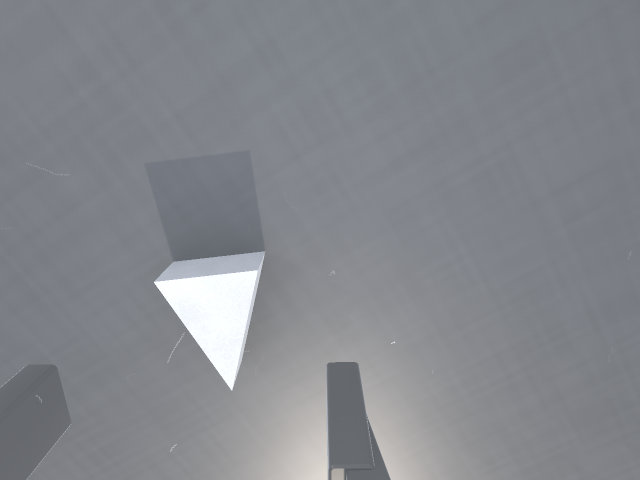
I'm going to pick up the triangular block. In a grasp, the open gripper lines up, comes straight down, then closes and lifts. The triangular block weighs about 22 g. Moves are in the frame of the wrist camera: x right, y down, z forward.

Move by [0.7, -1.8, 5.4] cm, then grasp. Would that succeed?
Yes.
